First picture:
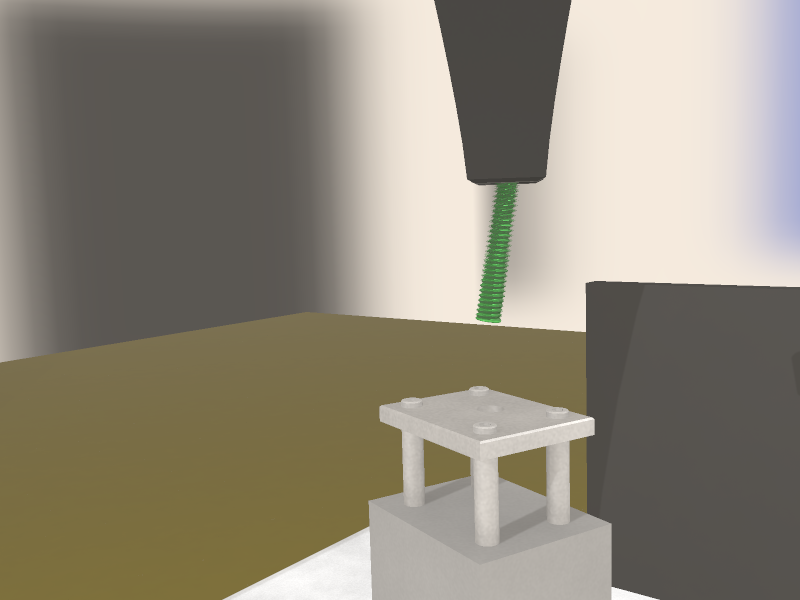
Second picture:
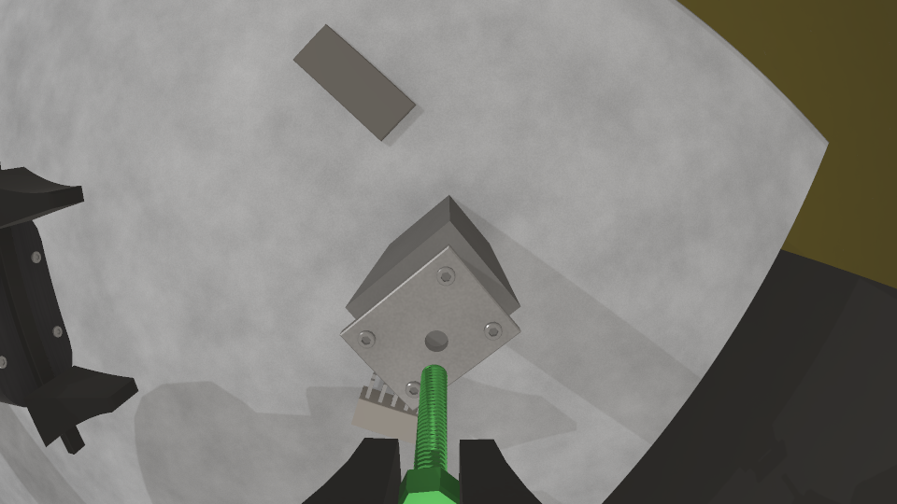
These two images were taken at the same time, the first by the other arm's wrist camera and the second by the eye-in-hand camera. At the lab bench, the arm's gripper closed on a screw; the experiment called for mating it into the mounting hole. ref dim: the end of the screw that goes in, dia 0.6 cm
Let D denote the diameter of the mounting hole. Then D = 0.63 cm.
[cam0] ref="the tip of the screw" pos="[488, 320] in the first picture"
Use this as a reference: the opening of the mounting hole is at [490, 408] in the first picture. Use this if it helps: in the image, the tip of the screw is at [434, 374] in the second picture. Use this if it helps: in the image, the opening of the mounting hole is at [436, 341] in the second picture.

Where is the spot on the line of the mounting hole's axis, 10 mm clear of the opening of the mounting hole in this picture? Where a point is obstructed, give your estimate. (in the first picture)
[489, 365]
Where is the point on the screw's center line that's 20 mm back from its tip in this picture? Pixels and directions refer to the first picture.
[500, 231]
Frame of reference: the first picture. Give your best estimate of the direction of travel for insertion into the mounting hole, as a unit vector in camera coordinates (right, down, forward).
[0.03, 0.99, 0.11]
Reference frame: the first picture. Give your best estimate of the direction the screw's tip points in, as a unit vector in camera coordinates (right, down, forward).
[-0.12, 0.98, 0.13]
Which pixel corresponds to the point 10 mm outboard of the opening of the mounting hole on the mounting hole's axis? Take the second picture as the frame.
[435, 356]
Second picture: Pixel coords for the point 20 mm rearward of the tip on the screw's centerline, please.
[431, 434]
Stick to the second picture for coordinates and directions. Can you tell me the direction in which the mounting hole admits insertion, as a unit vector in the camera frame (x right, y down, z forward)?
[0.00, -0.19, 0.98]
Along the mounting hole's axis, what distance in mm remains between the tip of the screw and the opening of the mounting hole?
20.1 mm
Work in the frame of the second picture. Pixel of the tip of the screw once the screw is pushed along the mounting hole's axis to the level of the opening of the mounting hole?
[436, 340]
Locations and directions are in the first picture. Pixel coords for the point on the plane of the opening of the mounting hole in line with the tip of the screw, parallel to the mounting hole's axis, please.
[489, 408]
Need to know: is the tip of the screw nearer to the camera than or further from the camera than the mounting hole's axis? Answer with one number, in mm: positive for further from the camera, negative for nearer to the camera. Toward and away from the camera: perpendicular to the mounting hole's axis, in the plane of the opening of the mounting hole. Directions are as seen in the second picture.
-0.1
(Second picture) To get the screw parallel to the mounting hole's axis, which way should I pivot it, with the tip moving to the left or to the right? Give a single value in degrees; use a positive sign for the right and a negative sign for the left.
1
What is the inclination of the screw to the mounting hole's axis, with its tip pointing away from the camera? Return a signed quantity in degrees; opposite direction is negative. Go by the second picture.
-9
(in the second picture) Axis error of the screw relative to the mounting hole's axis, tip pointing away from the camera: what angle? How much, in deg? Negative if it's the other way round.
-9
